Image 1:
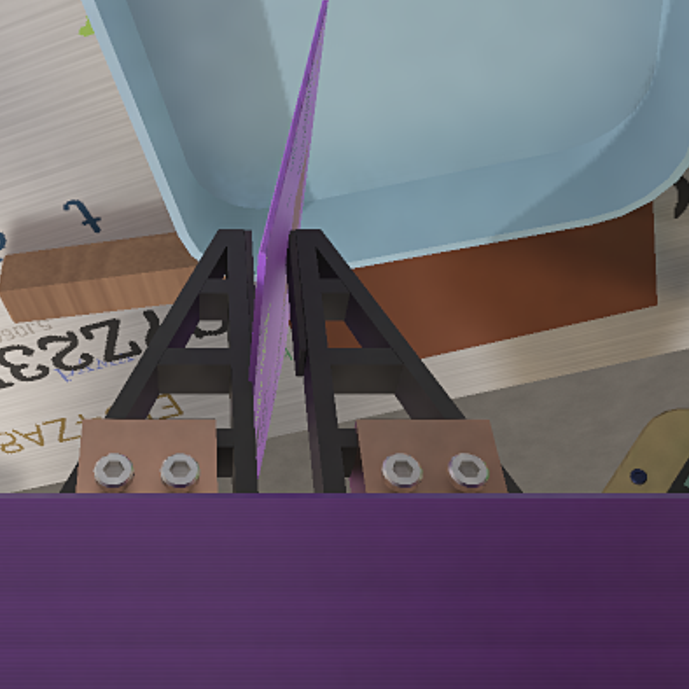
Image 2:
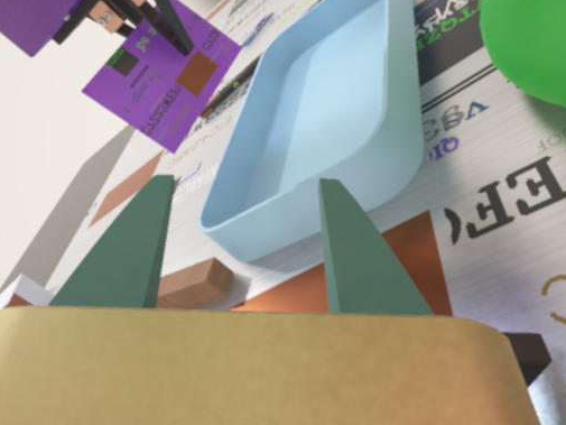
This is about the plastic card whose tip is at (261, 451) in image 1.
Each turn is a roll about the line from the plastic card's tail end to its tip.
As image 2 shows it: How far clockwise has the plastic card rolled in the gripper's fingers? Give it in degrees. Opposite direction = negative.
-13
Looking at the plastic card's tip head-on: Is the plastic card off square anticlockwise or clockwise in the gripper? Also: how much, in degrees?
anticlockwise, 13°
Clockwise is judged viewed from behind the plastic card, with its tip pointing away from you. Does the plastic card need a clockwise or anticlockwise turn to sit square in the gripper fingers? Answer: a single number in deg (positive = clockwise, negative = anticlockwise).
-13
